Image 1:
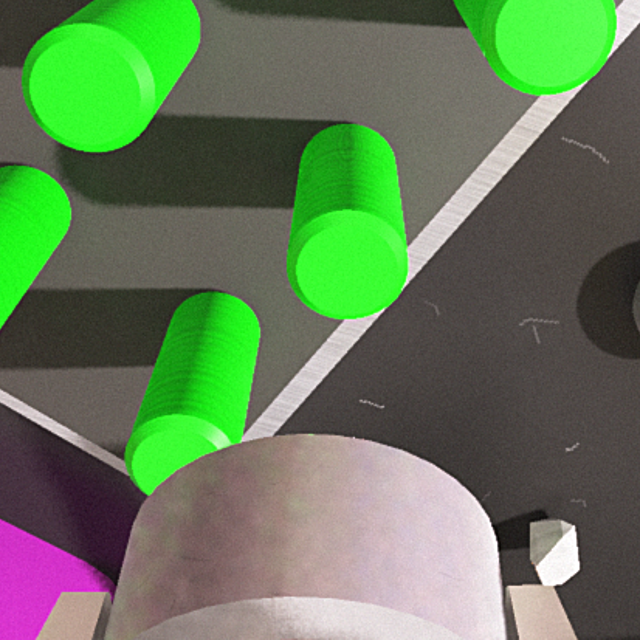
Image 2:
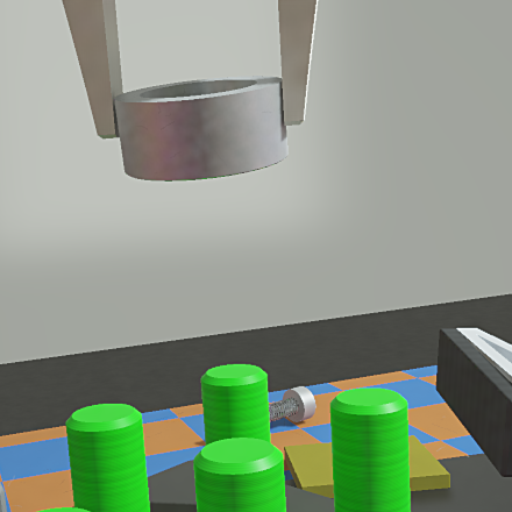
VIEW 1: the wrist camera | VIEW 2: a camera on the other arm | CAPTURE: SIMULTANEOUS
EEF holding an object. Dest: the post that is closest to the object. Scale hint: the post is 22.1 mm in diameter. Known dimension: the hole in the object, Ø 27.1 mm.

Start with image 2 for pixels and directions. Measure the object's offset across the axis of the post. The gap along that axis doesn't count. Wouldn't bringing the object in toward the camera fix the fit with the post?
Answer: Yes
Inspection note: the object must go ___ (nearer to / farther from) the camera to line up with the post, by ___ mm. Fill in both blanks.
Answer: Nearer to, 2.8 mm
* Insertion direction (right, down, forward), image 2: [0.07, 0.98, 0.19]
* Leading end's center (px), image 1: (314, 559)
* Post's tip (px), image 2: (237, 450)
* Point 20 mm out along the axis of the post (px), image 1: (347, 330)
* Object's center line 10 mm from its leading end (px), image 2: (201, 118)
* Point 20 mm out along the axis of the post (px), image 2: (232, 371)
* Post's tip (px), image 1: (347, 271)
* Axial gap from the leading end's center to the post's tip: 70.0 mm
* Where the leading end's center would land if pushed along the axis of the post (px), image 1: (328, 259)
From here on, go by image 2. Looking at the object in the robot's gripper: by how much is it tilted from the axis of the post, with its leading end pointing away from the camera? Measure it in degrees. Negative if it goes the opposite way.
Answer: 10
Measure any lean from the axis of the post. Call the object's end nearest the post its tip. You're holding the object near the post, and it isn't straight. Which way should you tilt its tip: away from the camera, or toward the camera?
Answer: toward
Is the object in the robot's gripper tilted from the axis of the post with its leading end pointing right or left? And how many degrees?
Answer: 2 deg right
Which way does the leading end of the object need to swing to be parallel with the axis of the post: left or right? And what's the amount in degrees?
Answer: 2 deg left
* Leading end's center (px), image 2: (206, 162)
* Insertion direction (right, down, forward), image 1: [-0.01, -0.37, 0.93]
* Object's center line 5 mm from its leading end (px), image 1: (311, 603)
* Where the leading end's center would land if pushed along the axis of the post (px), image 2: (225, 446)
